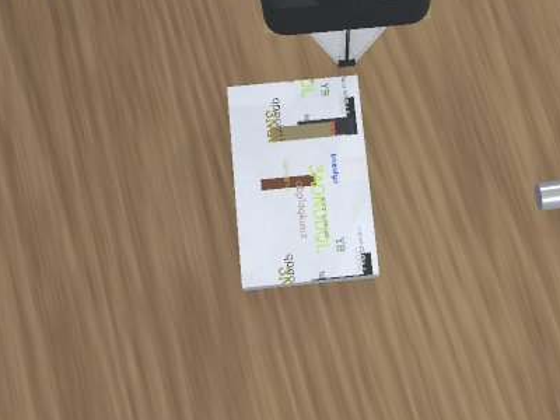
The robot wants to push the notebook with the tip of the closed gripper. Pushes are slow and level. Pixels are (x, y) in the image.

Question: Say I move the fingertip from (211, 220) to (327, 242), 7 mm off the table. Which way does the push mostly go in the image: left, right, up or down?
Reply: right

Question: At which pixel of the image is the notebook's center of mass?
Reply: (301, 180)

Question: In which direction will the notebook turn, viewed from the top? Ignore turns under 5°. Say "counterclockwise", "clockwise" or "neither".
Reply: counterclockwise
